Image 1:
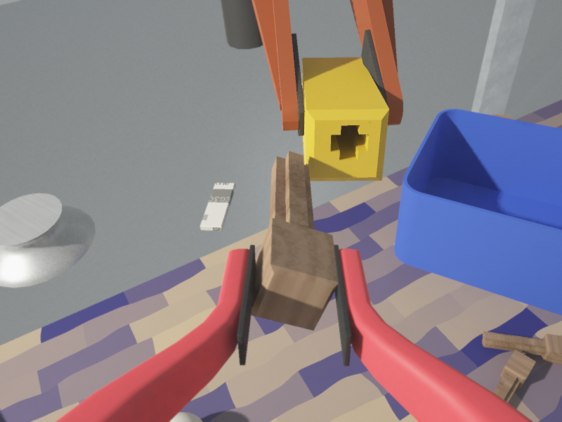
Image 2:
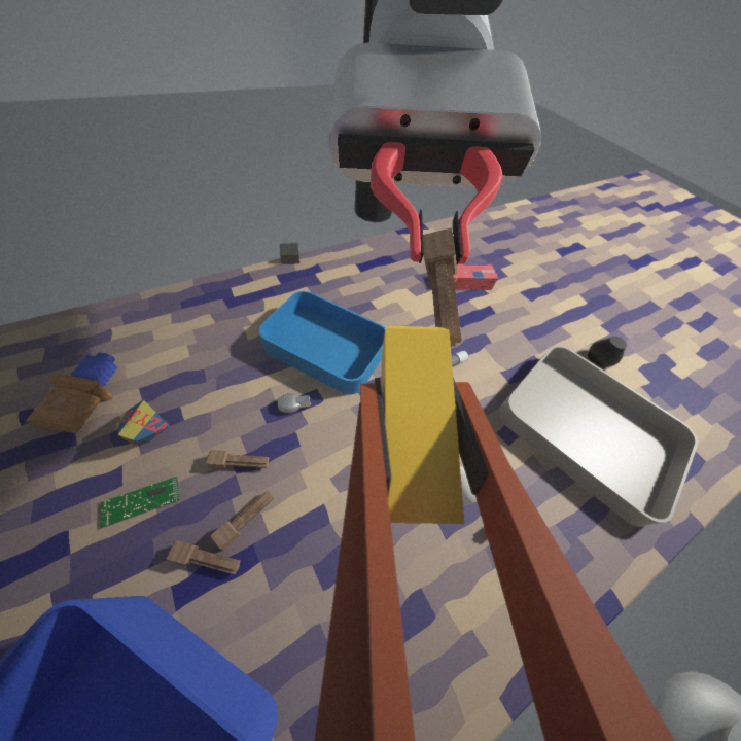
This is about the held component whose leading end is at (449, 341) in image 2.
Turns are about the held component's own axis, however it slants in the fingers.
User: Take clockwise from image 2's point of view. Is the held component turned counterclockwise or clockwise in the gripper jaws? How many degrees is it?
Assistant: 20 degrees counterclockwise
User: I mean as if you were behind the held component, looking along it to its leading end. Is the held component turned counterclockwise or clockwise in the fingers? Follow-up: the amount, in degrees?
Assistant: 20 degrees clockwise
